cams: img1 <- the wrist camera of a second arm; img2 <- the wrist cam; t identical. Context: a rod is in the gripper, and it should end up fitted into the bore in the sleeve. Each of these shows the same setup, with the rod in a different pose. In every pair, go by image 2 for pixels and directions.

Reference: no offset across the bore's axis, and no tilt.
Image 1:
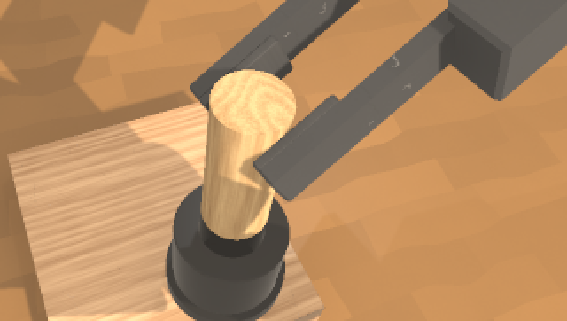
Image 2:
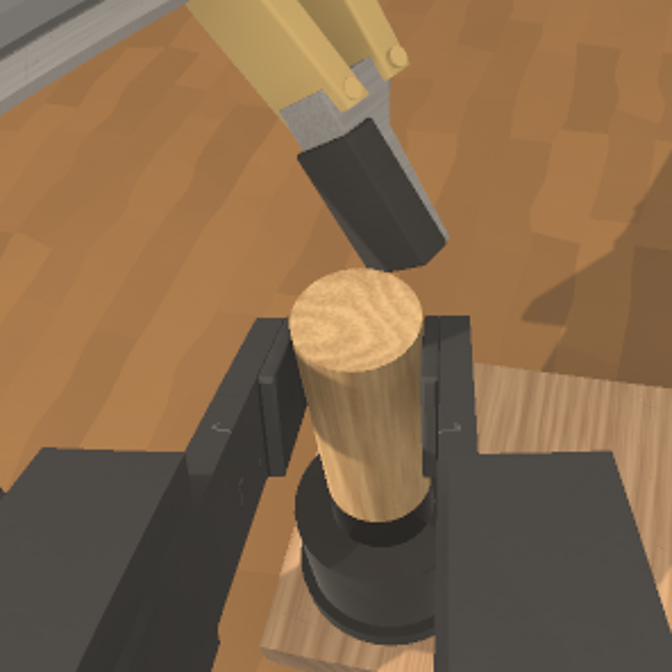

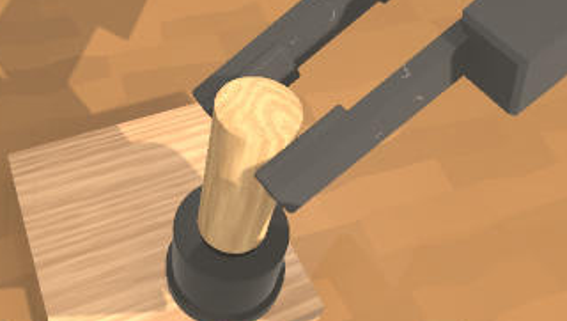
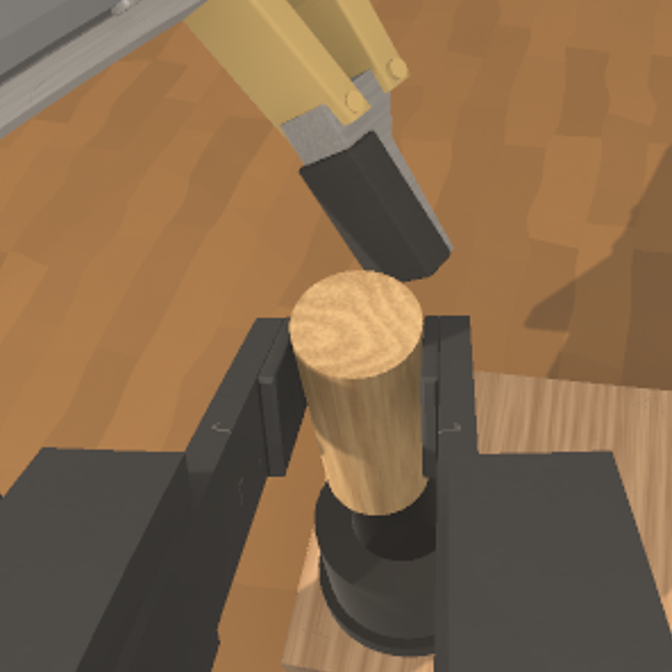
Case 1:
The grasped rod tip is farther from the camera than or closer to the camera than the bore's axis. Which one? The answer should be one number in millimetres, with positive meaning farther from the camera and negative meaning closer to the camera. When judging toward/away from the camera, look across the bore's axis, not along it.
3.5
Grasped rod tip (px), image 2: (378, 468)
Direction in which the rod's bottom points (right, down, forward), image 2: [-0.01, 0.62, 0.78]

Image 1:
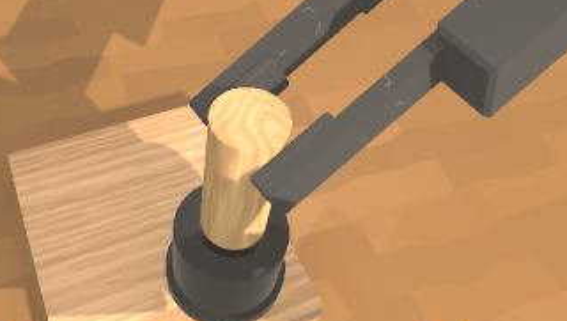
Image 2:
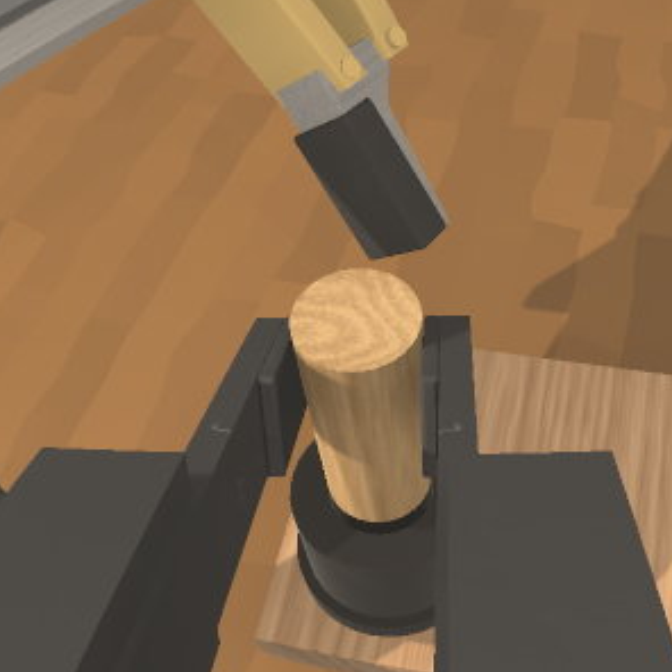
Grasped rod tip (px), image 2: (379, 475)
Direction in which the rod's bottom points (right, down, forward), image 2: [0.00, 0.66, 0.75]

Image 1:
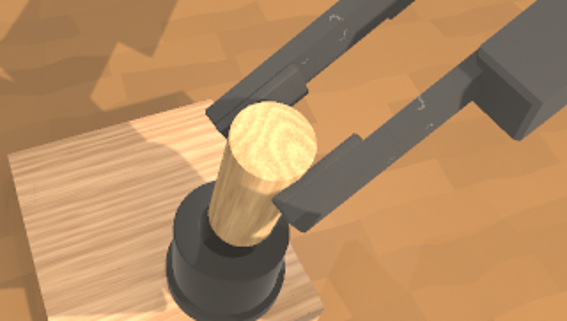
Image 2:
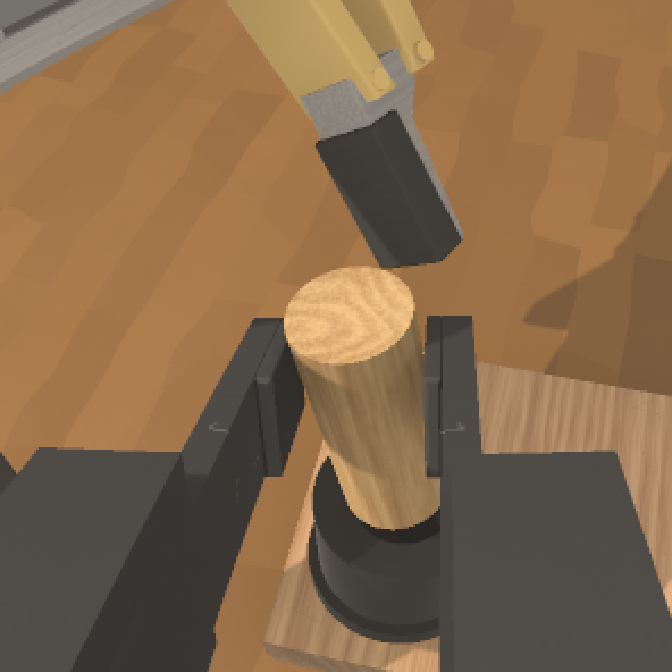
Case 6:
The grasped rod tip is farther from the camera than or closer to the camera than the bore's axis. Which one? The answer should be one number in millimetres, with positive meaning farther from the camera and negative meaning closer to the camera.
-1.4
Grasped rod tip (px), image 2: (396, 484)
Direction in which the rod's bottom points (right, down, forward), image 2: [0.09, 0.70, 0.71]

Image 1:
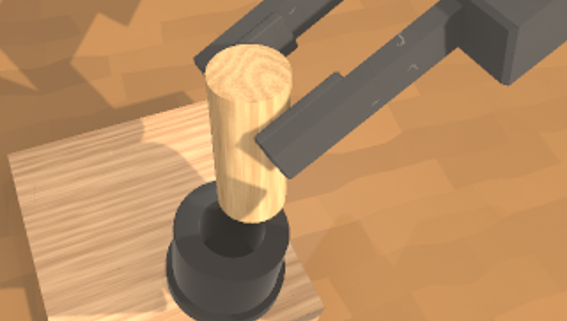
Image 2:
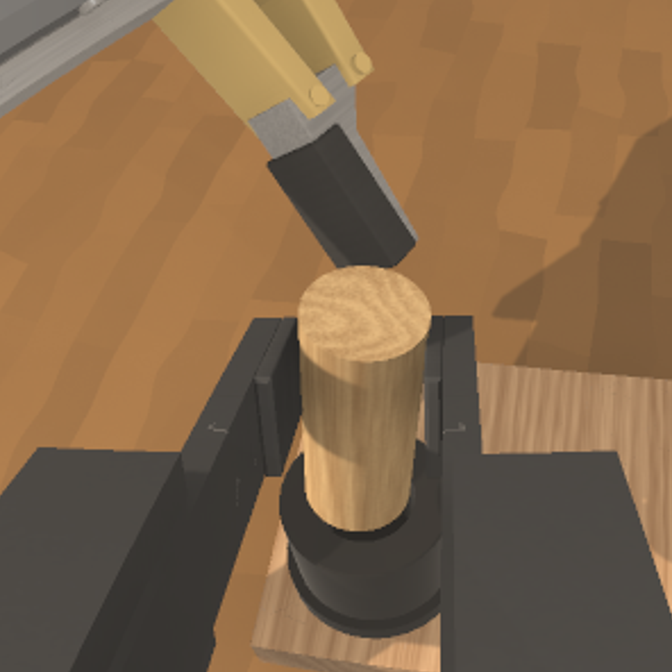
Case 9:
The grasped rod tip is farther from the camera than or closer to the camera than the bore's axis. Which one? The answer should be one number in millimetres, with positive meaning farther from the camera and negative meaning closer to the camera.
-4.4
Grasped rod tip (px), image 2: (357, 486)
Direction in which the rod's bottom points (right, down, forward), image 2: [-0.11, 0.71, 0.69]
